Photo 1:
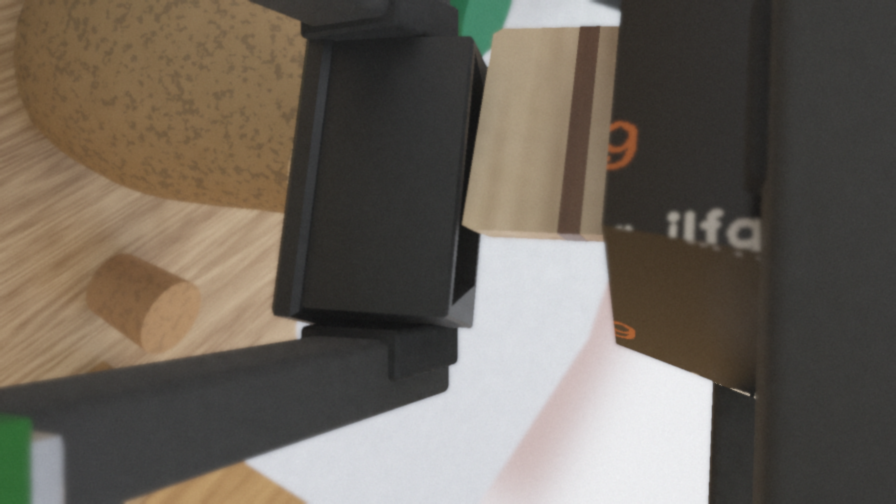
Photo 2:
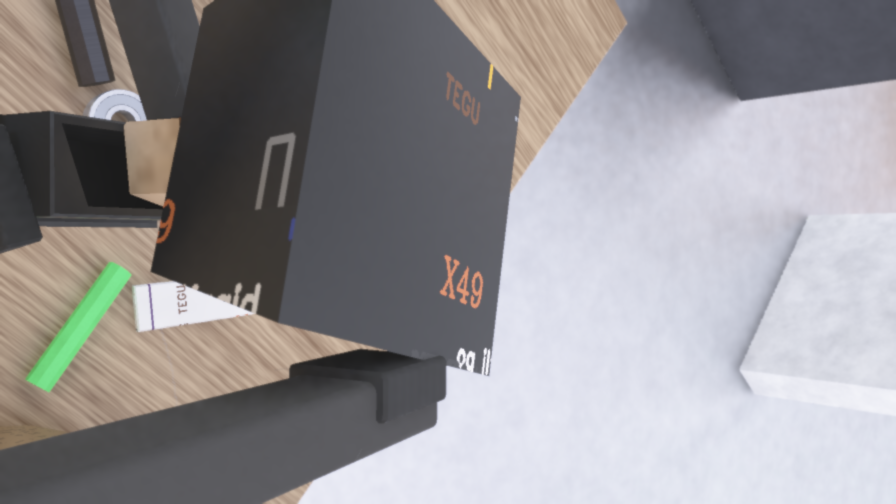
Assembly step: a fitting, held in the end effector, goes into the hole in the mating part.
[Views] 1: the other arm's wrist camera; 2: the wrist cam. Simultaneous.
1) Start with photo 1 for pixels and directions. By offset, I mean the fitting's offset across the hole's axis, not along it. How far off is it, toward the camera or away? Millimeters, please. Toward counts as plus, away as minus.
-3.7 mm

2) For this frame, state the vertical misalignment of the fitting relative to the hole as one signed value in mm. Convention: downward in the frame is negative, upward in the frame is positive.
+6.2 mm
